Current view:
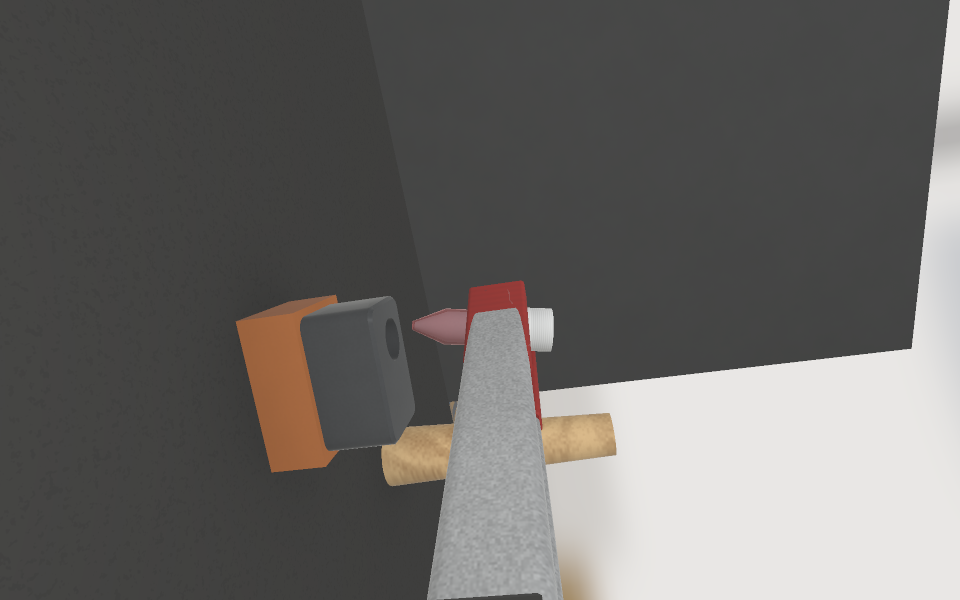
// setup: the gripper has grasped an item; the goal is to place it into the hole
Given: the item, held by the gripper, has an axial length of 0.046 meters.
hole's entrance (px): (392, 338)
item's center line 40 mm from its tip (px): (532, 329)
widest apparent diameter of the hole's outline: 43 px
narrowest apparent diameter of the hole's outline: 13 px
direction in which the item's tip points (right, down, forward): [-1.00, -0.03, 0.00]
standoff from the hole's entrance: 0.70 cm
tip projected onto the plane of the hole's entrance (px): (392, 328)
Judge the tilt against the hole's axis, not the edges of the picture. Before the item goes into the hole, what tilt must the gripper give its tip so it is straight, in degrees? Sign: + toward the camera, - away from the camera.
-7°
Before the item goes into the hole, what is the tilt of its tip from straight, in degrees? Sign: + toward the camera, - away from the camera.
+7°
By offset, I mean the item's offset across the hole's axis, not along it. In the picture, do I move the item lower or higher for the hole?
Move it lower in the picture.
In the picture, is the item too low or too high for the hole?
It's too high in the picture.
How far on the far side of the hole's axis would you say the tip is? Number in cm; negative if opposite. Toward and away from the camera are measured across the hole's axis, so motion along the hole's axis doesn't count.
0.12
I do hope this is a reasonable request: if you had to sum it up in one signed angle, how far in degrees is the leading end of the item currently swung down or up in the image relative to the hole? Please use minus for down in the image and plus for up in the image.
+9°
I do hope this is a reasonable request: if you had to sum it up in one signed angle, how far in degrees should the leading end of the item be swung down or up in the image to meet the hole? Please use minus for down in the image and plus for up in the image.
-9°
